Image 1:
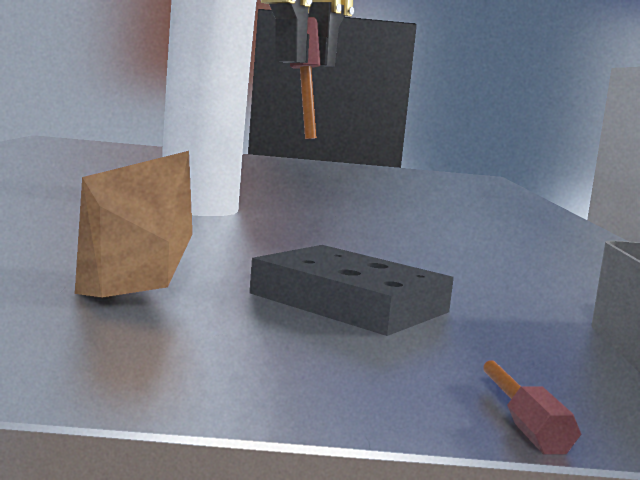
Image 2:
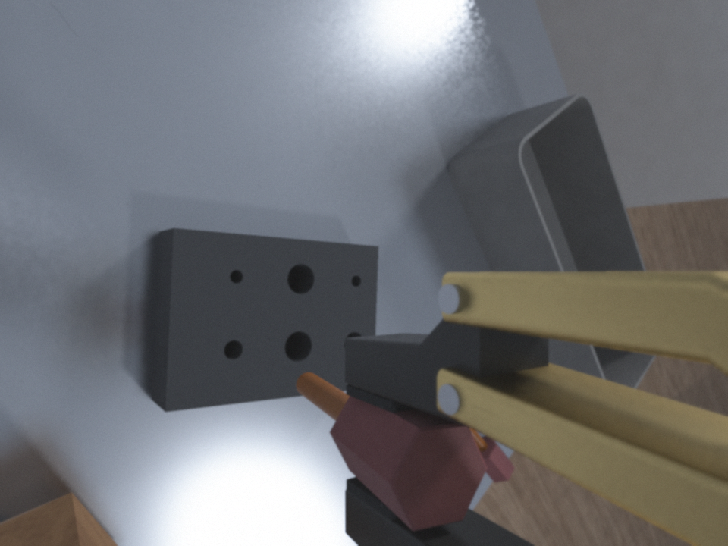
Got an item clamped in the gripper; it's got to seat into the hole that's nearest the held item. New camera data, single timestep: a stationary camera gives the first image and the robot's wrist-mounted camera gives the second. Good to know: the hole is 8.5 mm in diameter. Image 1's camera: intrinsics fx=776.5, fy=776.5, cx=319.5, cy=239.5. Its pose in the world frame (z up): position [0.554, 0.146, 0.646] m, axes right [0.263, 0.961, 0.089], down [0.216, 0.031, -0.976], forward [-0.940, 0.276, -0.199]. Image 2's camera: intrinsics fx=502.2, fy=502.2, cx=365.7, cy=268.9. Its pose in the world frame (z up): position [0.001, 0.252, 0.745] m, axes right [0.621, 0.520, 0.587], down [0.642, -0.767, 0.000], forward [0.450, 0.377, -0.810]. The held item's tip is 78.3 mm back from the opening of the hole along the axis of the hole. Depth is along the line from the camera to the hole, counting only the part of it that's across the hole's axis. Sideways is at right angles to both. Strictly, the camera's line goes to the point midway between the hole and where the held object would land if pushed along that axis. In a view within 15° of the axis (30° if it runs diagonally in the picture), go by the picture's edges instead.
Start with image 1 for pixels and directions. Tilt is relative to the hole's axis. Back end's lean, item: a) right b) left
b
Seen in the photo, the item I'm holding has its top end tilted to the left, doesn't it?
Yes
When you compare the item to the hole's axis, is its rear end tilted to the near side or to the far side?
far side
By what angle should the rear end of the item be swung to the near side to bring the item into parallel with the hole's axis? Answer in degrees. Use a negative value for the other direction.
6
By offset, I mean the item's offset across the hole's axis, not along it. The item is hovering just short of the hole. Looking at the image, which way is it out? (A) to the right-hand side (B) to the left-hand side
B
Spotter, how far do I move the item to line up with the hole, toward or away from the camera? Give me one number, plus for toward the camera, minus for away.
+4.4 mm
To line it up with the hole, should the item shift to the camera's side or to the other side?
the camera's side
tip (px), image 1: (310, 138)
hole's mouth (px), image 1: (308, 261)
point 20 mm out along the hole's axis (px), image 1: (311, 231)
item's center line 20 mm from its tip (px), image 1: (308, 106)
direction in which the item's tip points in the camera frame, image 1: [0.07, 0.99, 0.10]
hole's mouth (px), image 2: (233, 349)
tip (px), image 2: (307, 384)
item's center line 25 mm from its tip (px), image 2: (338, 405)
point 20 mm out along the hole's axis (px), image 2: (251, 356)
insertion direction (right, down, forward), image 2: [-0.59, 0.00, 0.81]
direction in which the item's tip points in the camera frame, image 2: [-0.43, -0.01, 0.90]
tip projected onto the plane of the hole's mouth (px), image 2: (217, 350)
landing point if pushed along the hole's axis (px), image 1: (300, 259)
